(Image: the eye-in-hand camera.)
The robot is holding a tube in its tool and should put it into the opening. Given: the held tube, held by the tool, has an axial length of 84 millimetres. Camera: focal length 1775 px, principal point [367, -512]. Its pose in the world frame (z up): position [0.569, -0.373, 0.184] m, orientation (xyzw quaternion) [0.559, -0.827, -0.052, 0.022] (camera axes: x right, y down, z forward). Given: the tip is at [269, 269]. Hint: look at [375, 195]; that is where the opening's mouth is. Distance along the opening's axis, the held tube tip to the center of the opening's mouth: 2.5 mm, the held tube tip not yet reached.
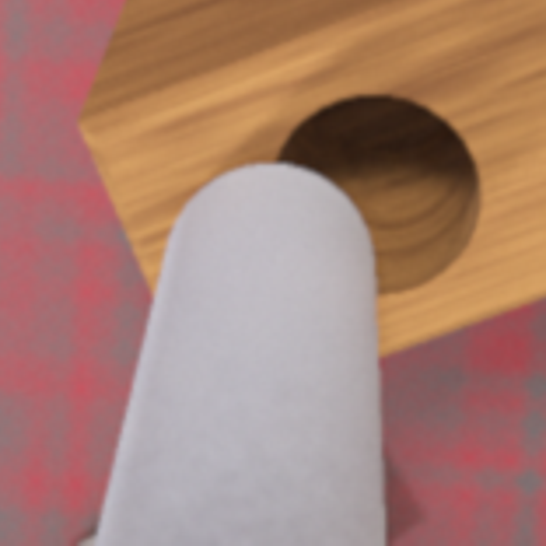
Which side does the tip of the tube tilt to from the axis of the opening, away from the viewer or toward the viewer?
Away

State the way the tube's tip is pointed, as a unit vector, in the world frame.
[-0.10, 0.08, -0.99]

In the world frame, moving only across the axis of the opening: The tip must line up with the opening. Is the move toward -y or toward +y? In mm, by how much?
-y, 11 mm

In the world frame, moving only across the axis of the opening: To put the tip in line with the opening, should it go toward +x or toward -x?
+x

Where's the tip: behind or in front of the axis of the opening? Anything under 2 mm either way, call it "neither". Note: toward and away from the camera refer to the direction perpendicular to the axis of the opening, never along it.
Behind

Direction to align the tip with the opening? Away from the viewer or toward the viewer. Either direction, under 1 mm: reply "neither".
Toward

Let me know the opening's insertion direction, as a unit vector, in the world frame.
[0.00, 0.00, -1.00]

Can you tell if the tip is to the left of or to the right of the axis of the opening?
Left

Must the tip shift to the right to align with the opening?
Yes

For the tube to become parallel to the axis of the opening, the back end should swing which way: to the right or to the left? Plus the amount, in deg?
Left, 1°
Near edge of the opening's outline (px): [384, 94]
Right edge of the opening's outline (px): [481, 205]
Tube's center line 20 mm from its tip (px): [258, 383]
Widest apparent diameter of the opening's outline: 212 px
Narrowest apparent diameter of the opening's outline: 200 px
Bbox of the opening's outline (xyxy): [269, 93, 481, 295]
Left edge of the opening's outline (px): [269, 185]
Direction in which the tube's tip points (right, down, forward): [-0.01, 0.01, 1.00]
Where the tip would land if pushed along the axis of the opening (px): [271, 254]
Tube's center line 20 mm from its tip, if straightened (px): [249, 414]
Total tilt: 7°
